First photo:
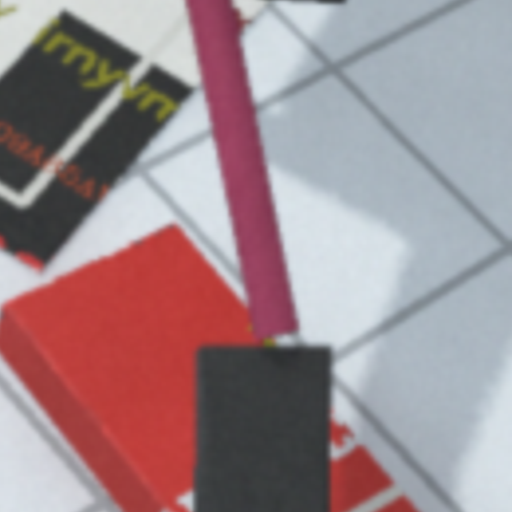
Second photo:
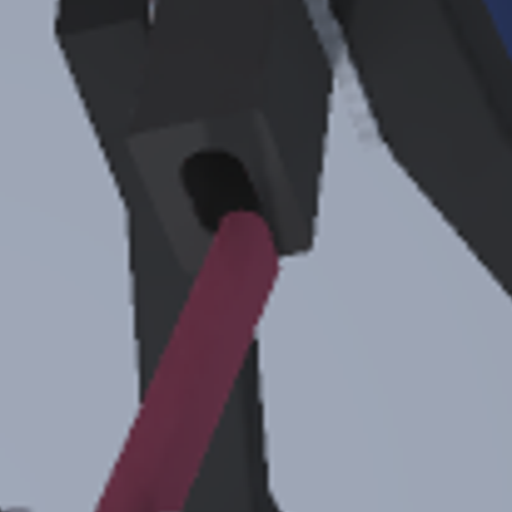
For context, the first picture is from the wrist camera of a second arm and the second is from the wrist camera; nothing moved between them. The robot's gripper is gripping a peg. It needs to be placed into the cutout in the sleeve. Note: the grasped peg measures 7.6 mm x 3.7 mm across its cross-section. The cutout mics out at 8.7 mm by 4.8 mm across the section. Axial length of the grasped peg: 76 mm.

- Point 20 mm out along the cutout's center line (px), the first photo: (262,108)
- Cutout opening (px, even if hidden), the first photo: (260,348)
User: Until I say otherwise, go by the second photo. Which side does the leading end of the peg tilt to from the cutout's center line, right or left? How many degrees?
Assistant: Right, 10.9 degrees
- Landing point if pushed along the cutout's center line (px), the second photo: (252,239)
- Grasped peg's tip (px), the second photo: (251,246)
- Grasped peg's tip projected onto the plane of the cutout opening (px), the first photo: (277,345)
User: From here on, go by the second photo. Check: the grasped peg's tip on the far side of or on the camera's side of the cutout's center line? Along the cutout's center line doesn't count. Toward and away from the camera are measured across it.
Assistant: Far side
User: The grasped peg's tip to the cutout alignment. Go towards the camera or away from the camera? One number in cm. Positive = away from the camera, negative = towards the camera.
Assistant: -0.41
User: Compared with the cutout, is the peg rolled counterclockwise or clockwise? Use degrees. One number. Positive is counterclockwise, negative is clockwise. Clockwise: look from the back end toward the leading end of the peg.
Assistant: -4.6
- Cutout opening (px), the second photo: (221,194)
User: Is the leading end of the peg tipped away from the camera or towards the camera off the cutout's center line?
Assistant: Towards
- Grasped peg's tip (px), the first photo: (277,336)
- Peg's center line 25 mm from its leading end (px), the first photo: (214,30)
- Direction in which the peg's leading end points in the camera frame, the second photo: [0.38, -0.78, 0.50]
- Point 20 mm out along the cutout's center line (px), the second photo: (190,379)
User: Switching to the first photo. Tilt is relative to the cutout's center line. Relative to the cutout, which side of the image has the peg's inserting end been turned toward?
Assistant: Right
